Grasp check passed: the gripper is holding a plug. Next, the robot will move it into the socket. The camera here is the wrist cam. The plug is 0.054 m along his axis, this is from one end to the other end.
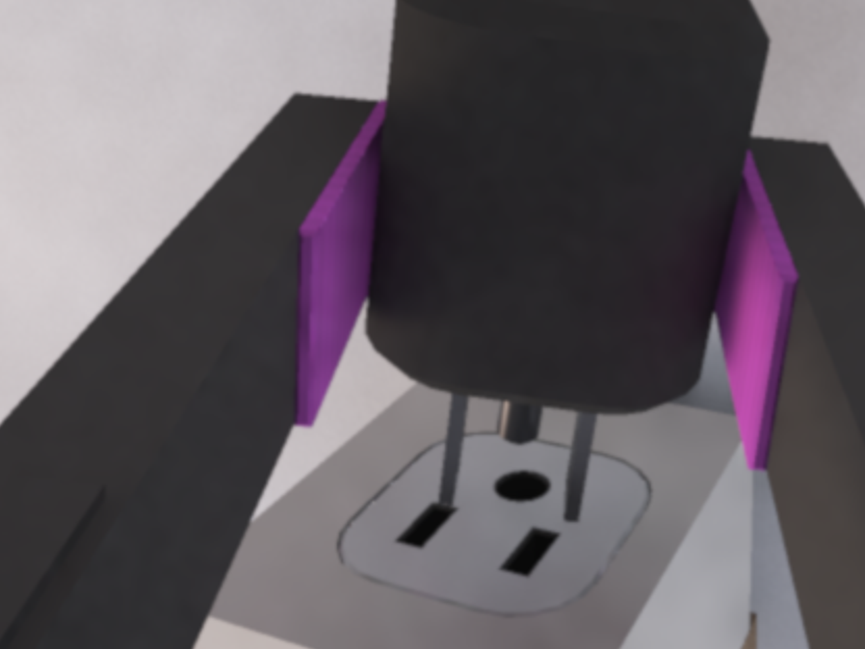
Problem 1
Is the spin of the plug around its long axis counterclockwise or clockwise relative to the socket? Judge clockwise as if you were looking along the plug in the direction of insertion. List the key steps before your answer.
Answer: Across its leading end, its midline runs from [447, 457] to [579, 475]
Matched to the socket, that would run from [455, 442] to [573, 490]
So it's rolled about 23° counterclockwise
=> counterclockwise
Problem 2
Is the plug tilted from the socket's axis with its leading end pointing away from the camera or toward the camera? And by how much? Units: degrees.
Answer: away, 5 degrees
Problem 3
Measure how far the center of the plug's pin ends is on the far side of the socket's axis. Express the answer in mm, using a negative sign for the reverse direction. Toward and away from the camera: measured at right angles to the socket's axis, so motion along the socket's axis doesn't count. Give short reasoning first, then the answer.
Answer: Leading end at [513, 466], socket at [499, 512]
Gap along the axis ≈ 8.5 mm
Pushed straight in, it lands at [516, 535]
Its miss has a component of 24.1 px toward the camera
Scale that way ≈ 5.24 px/mm
Offset = 24.1 / 5.24 = 4.6 mm
=> -4.6
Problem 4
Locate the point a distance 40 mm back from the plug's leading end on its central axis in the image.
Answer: [566, 115]
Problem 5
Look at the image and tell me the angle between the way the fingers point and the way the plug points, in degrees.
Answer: 88 degrees
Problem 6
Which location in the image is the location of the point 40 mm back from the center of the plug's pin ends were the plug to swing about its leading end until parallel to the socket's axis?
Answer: [499, 102]
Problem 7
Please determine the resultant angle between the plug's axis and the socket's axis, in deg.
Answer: 10 degrees
